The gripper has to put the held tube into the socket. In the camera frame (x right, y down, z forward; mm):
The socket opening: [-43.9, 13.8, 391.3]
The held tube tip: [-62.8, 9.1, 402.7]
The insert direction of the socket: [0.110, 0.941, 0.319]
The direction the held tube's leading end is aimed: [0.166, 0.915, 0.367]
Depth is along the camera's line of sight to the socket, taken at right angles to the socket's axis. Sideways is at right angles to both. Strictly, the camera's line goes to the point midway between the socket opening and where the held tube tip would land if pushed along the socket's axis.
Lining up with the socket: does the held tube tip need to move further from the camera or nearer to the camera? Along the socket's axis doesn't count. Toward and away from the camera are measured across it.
Nearer
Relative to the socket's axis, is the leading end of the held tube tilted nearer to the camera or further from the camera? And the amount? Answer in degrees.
2° further
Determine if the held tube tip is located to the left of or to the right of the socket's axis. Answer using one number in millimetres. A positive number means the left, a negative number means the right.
16.2
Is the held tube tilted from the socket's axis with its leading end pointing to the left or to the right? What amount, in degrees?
4° right
